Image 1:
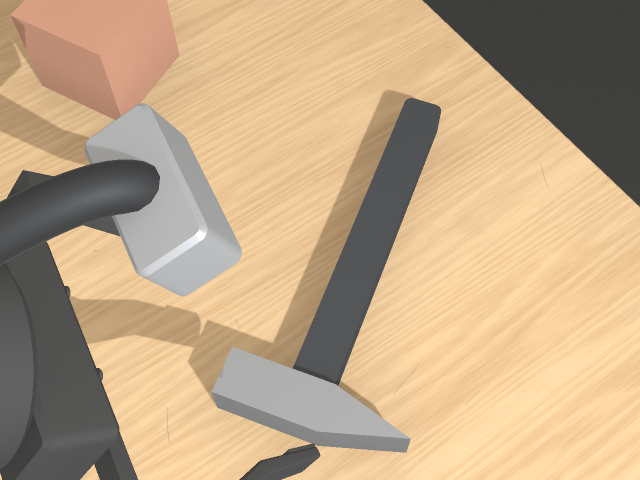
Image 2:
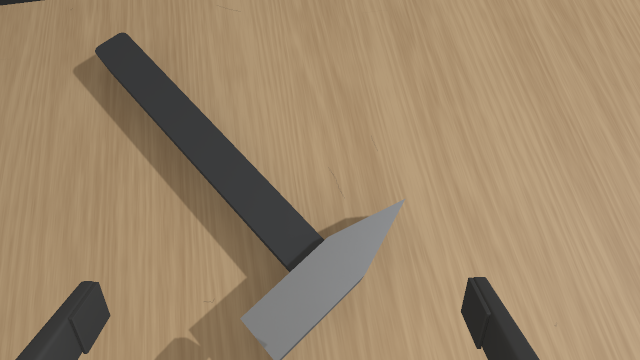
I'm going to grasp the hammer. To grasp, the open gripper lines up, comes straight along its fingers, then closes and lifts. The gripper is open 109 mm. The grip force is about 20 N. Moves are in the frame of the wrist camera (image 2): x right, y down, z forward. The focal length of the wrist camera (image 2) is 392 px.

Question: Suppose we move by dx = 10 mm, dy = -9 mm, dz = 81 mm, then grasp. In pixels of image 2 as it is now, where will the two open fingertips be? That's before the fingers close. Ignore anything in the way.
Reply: (212, 233) and (425, 230)

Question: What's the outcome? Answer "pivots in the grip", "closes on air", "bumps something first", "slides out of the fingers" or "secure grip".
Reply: slides out of the fingers

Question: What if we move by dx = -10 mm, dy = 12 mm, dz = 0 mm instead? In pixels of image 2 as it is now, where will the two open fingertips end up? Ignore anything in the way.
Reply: (72, 337) and (431, 332)

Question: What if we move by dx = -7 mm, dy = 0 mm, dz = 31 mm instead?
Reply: (132, 274) and (417, 271)

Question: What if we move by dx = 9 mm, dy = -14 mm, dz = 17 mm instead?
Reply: (159, 244) and (473, 241)

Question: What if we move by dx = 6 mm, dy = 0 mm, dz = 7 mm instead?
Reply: (135, 292) and (474, 288)

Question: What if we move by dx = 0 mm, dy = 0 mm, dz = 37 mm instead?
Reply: (155, 270) and (430, 267)

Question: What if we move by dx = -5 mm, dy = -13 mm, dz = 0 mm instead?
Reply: (89, 255) and (447, 251)

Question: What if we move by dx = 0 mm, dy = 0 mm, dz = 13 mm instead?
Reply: (127, 286) and (450, 283)
